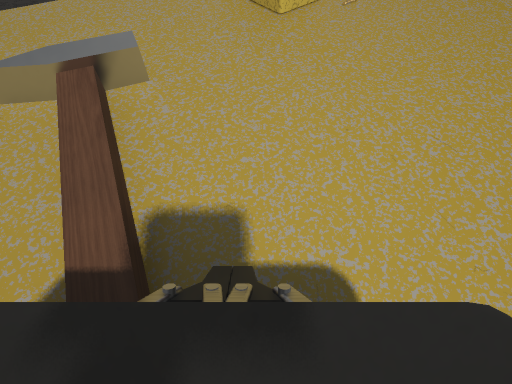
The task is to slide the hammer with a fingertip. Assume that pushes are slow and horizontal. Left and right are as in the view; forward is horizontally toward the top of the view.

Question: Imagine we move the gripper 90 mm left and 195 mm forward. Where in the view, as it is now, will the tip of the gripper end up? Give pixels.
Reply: (139, 52)

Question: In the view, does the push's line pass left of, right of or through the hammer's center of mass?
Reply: Right of it

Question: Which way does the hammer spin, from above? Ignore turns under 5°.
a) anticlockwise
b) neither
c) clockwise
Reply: a
